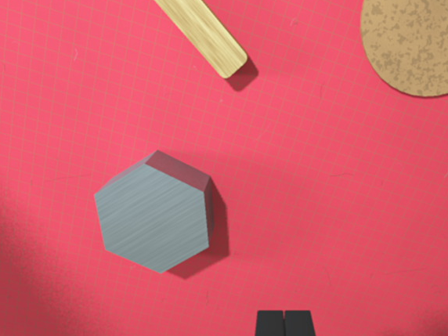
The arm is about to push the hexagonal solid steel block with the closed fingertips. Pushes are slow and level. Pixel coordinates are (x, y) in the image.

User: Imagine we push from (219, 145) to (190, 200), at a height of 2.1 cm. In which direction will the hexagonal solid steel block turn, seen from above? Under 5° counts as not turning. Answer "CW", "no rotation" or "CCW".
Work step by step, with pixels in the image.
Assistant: In the image, it goes mostly down.
The center of mass is at (159, 211).
The push's line passes right of the center of mass.
Pushing down, right of the center of mass, turns it clockwise.
Answer: CW
